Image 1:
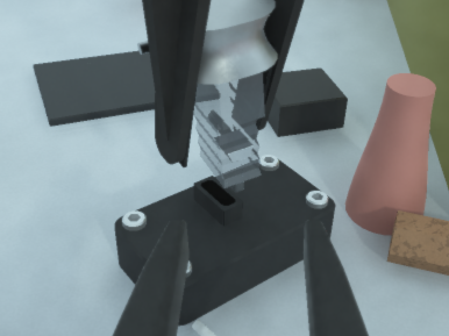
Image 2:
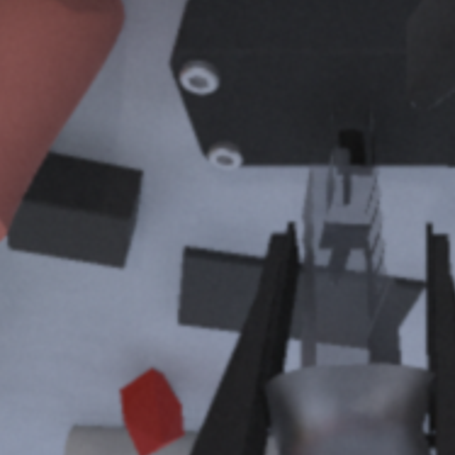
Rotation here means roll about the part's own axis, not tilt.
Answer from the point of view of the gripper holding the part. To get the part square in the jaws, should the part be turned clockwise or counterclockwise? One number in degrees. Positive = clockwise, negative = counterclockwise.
-12
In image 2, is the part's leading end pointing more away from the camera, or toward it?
away
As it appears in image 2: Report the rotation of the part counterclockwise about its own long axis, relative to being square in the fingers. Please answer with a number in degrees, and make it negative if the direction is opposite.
-12
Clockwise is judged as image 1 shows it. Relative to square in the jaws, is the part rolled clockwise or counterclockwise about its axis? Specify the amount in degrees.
clockwise, 12 degrees
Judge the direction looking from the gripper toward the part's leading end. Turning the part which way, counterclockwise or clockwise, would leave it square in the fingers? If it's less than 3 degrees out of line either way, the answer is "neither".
counterclockwise
